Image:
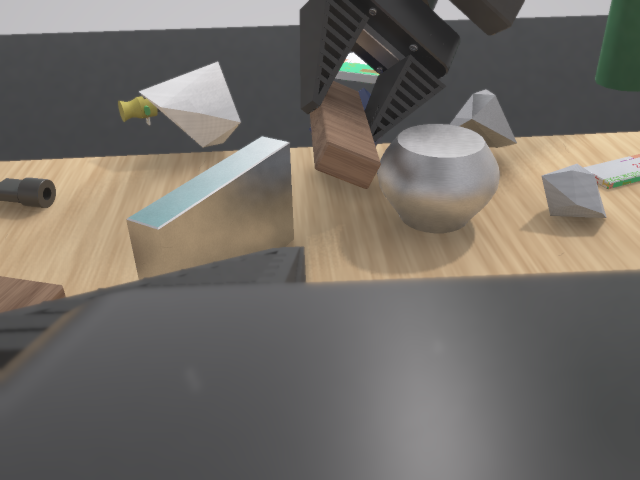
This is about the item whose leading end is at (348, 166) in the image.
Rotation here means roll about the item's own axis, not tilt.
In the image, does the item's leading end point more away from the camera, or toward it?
toward
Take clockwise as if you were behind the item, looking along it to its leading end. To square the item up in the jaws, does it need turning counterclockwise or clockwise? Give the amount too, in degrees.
15° counterclockwise
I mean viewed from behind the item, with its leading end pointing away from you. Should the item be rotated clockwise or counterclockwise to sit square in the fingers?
counterclockwise
